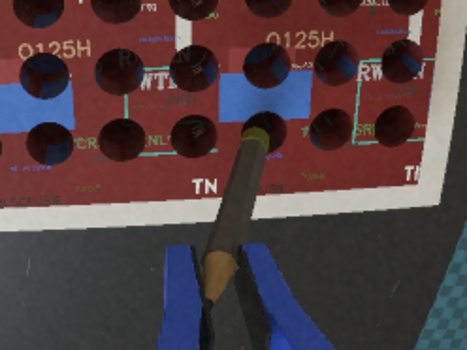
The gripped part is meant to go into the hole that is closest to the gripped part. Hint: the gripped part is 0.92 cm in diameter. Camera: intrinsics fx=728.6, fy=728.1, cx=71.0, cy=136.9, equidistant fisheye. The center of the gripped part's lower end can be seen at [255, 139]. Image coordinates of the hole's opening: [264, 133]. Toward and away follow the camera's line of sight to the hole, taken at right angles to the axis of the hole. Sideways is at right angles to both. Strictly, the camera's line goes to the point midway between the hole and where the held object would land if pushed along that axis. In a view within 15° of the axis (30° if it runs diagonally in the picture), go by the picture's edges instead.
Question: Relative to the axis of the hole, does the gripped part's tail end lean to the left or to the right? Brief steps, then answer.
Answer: Leading end at [255, 139]
50 mm back along its center line: [234, 215]
If it were straight, that would be at [294, 220]
The difference has a component of 52.0 px to the left
At about 3.79 px/mm, that's 52.0 / 3.79 = 13.7 mm
Its tail end leans asin(13.7 / 50) = 16° that way, so its leading end points to the right
=> Left
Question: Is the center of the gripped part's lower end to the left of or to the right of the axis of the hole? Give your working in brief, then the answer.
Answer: Leading end at [255, 139], hole at [264, 133]
Gap along the axis ≈ 3.4 mm
Pushed straight in, it lands at [253, 134]
Its miss has a component of 10.0 px to the left
Scale that way ≈ 3.04 px/mm
Offset = 10.0 / 3.04 = 3.3 mm
=> Left
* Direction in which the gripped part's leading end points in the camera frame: [0.33, -0.40, 0.85]
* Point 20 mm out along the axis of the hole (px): [278, 161]
